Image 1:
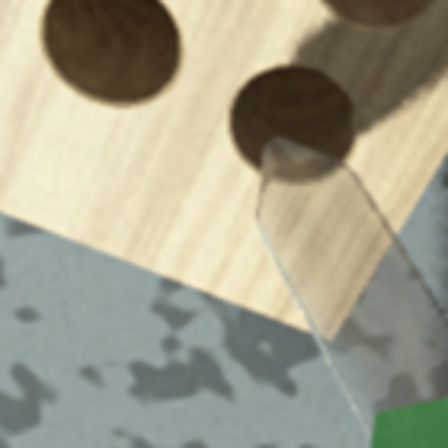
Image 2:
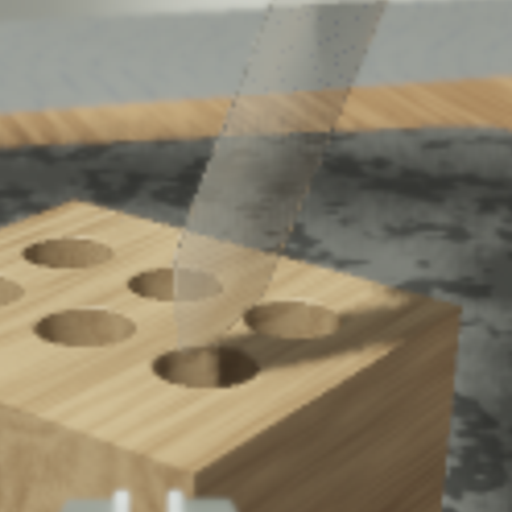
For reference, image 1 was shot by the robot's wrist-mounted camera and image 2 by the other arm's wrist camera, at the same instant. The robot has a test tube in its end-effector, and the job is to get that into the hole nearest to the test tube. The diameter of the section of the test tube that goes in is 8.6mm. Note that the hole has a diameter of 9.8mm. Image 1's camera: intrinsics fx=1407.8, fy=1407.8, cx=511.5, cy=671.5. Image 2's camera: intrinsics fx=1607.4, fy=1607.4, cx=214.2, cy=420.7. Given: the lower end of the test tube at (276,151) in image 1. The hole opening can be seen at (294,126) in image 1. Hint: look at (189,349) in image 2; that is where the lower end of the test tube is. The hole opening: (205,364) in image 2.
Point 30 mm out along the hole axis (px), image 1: (299,384)
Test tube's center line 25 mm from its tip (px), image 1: (399,359)
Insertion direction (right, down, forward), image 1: [-0.11, -0.79, 0.61]
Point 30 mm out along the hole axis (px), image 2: (213,34)
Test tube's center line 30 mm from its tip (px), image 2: (311,43)
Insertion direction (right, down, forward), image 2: [-0.02, 0.89, 0.45]
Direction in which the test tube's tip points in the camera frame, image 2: [-0.34, 0.80, 0.49]
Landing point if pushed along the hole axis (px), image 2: (189,367)
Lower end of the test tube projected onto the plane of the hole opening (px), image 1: (276,137)
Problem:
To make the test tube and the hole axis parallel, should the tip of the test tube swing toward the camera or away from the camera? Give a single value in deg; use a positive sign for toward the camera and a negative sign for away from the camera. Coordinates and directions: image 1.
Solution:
-1
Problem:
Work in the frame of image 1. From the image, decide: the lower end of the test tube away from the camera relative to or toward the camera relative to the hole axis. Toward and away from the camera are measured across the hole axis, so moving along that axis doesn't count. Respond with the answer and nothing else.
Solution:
Away
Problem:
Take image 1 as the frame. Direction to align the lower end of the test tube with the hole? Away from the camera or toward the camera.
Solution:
Toward
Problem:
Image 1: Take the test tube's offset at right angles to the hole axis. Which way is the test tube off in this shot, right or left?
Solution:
It's off to the left.
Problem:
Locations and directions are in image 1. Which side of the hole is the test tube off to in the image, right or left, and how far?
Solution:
Left, 1.4 mm
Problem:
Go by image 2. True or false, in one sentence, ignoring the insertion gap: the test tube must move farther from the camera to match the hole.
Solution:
True, it must move farther from the camera.
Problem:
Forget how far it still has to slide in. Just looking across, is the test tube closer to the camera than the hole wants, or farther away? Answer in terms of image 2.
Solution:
closer
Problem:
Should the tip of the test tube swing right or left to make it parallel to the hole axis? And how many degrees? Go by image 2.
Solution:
Right, 18°
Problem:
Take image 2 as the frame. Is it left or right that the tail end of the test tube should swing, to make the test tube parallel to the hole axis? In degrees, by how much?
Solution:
Left, 18°
